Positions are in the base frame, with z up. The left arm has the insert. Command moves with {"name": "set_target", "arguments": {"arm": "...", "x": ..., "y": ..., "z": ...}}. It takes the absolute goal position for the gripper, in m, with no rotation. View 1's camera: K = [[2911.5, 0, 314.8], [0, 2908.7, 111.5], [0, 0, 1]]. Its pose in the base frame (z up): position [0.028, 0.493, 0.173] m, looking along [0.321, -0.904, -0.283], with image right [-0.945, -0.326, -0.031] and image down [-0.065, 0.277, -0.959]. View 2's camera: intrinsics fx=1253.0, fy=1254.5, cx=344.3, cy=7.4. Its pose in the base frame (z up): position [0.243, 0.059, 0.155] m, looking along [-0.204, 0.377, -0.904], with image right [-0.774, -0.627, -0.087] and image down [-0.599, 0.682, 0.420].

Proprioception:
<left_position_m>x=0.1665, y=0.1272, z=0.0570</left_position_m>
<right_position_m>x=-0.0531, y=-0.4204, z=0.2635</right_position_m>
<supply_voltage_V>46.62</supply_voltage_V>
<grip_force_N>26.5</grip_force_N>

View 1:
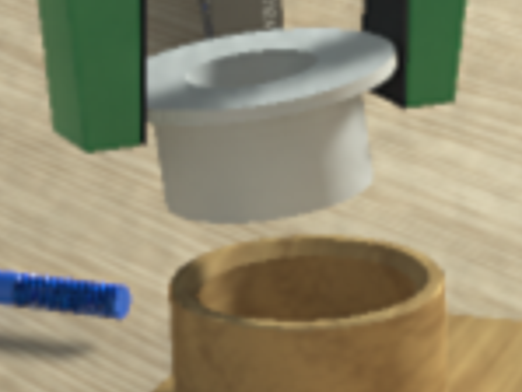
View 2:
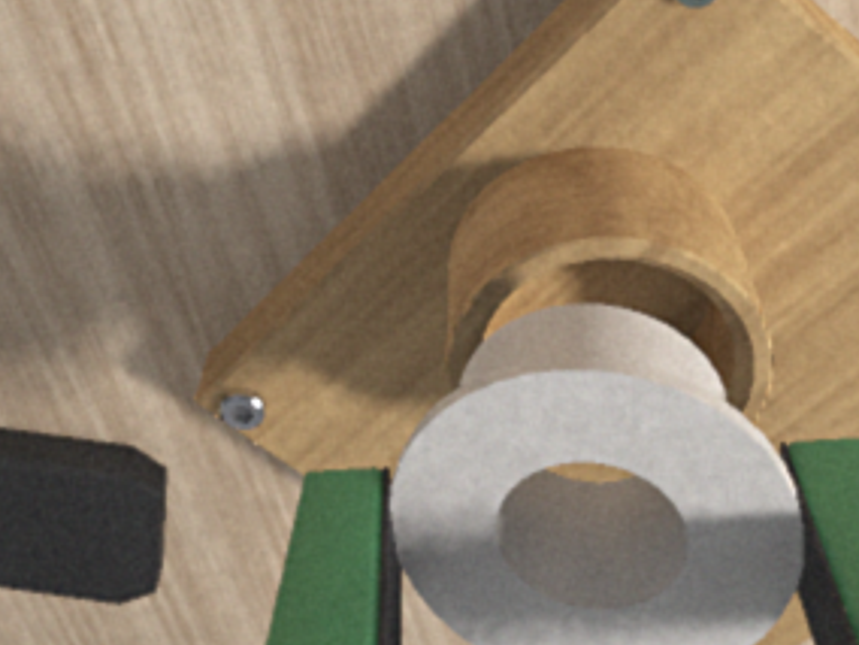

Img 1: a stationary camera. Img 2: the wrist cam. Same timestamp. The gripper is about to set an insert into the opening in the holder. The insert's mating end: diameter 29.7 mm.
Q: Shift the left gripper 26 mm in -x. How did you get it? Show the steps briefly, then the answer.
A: Now at x=0.1665, y=0.1272, z=0.0570
Move by x=-0.0260, y=0.0000, z=0.0000
x: 0.1665 - 0.0260 = 0.1405
y: 0.1272 + 0.0000 = 0.1272
z: 0.0570 + 0.0000 = 0.0570
So: {"name": "set_target", "arguments": {"arm": "left", "x": 0.1405, "y": 0.1272, "z": 0.0570}}
